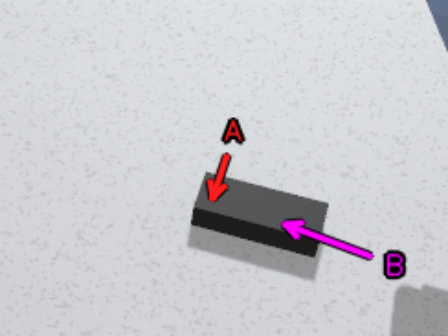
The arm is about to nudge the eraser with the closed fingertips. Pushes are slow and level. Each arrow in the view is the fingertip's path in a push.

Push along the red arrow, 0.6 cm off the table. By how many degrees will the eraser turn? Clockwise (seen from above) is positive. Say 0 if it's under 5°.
-22
